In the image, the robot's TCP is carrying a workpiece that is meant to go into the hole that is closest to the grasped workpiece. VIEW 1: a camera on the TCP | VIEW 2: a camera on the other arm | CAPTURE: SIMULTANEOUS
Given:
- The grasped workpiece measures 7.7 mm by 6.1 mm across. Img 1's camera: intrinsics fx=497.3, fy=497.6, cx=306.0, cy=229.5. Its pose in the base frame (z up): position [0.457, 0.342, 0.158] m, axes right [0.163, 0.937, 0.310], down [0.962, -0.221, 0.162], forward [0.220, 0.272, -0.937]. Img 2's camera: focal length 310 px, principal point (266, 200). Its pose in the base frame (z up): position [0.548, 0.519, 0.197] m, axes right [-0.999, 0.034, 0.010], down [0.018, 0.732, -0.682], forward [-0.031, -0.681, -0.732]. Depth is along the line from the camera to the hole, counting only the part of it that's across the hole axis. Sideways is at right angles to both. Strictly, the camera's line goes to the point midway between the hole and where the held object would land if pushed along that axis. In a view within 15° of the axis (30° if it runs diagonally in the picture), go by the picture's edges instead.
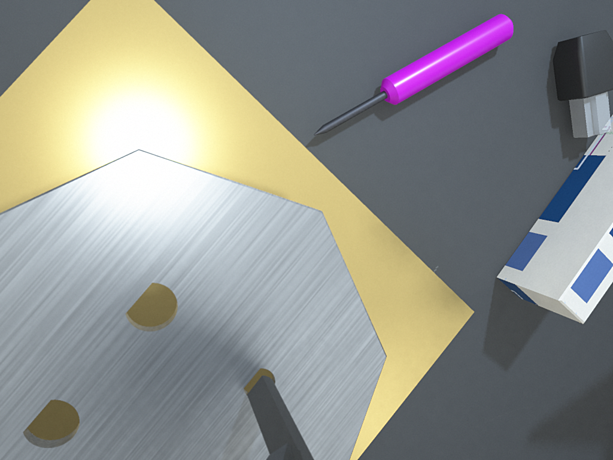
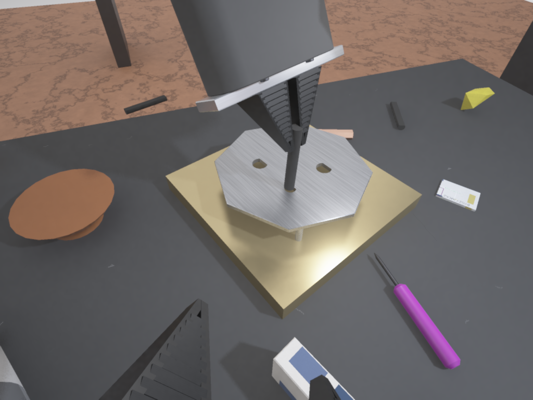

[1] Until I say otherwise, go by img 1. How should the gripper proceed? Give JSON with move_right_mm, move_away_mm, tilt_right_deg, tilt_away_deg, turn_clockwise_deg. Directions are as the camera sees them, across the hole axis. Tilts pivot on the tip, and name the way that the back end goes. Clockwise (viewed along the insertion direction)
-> {"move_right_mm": 0.3, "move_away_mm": -0.9, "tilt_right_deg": 1, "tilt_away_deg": 2, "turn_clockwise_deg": 1}
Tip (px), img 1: (260, 389)
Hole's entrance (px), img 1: (259, 383)
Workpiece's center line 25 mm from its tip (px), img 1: (283, 439)
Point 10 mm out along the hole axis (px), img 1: (268, 402)
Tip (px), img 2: (289, 186)
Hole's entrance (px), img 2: (290, 188)
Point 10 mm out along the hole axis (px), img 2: (291, 178)
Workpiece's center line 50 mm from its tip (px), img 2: (296, 128)
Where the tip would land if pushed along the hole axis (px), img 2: (288, 188)
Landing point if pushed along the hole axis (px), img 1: (259, 387)
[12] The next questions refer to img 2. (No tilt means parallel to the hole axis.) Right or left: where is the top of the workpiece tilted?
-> right
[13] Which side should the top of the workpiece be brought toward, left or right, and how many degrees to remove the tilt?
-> Left, 2°
